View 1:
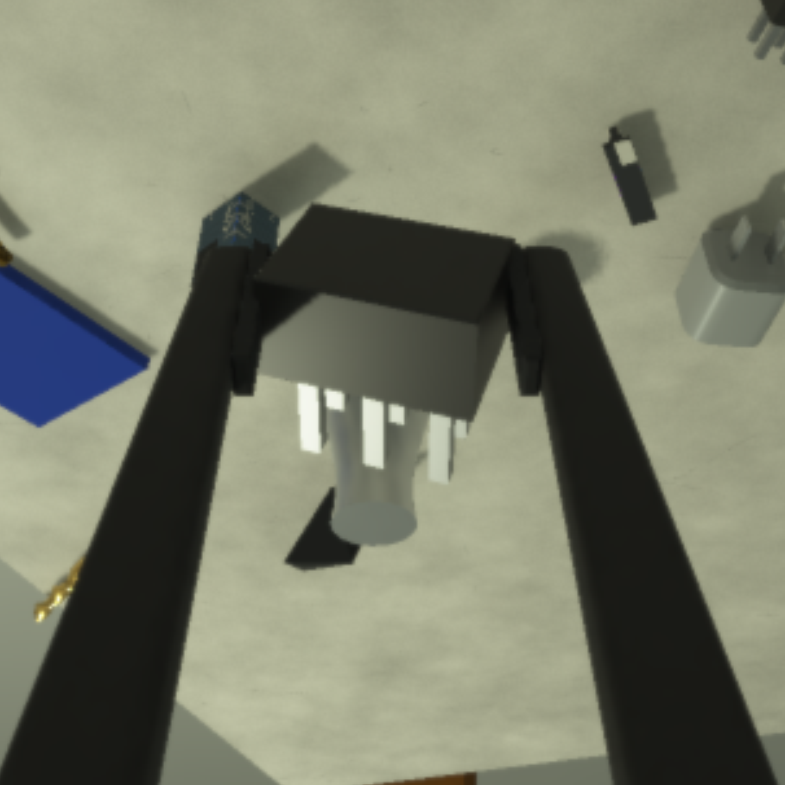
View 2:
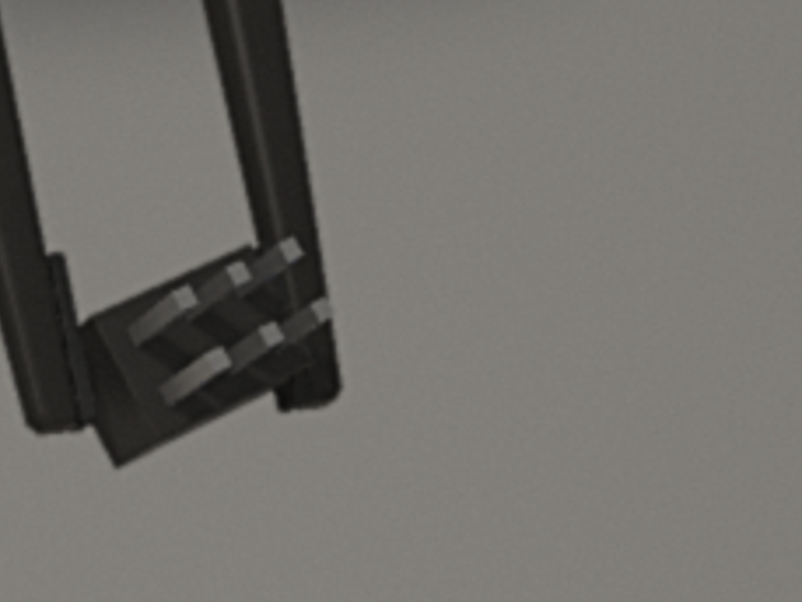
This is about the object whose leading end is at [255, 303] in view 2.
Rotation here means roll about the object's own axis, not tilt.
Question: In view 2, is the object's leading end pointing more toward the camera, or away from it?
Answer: toward

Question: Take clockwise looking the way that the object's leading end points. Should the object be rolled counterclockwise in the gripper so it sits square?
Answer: yes

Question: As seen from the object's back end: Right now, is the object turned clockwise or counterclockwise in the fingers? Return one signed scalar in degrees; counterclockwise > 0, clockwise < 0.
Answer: -19

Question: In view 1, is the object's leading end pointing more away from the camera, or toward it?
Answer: away
